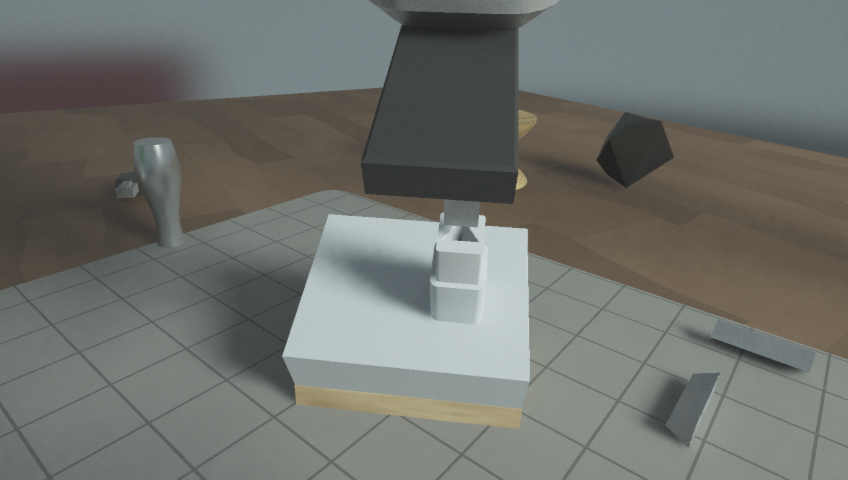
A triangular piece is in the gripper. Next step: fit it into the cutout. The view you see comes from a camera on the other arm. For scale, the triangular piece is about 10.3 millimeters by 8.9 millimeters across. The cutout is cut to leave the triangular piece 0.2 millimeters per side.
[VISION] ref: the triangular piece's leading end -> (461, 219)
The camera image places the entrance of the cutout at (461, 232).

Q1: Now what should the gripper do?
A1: It's lined up and straight, so guide it straight in.
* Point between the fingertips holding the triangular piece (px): (461, 158)
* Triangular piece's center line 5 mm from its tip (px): (462, 207)
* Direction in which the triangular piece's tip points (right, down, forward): [0.03, 0.65, 0.76]
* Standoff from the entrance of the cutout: 6.3 mm
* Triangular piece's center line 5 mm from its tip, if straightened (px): (462, 207)
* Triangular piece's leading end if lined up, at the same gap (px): (462, 219)
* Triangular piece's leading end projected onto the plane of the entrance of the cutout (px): (460, 232)
